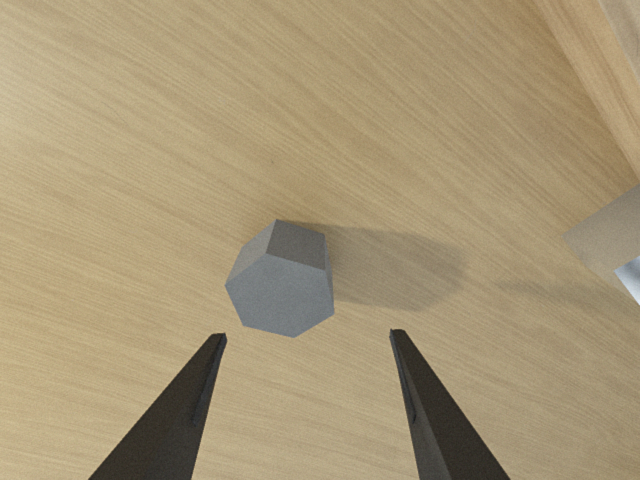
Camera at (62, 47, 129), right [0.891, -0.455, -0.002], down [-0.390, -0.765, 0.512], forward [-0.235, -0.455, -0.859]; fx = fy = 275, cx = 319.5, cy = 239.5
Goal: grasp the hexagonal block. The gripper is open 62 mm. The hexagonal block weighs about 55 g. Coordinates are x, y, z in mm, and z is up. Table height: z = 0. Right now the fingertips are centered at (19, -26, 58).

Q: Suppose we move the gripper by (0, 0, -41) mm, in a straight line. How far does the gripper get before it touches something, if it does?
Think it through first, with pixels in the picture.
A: Path of the gripper's tip: (307, 334) to (310, 269)
Height above the table: 58 mm to 17 mm
After 26 mm, a finger hits the hexagonal block at (243, 294).
Answer: About 26 mm
